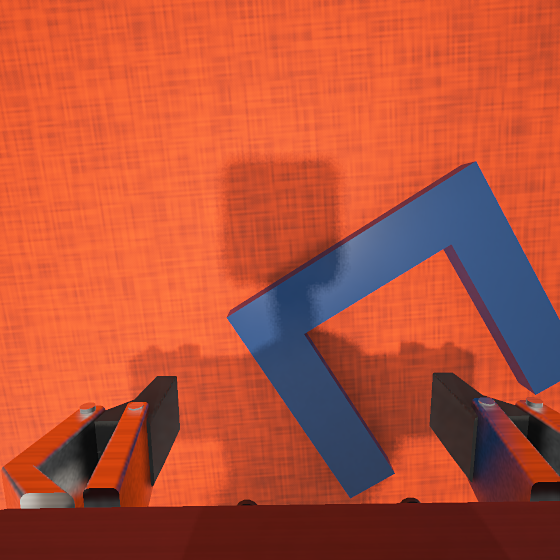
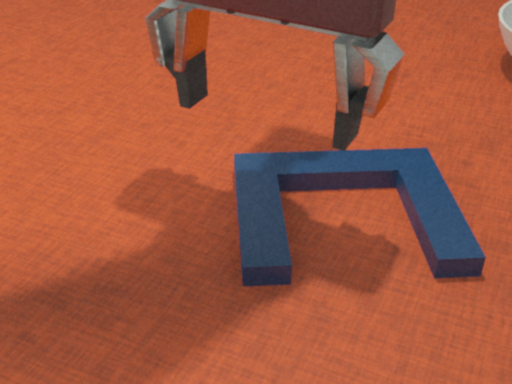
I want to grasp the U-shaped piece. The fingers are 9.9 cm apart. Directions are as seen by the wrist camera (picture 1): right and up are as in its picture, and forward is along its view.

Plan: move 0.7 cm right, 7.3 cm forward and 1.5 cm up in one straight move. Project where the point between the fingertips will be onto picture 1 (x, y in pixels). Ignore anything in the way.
[309, 336]

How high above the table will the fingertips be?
-1.2 cm

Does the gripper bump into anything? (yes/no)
yes
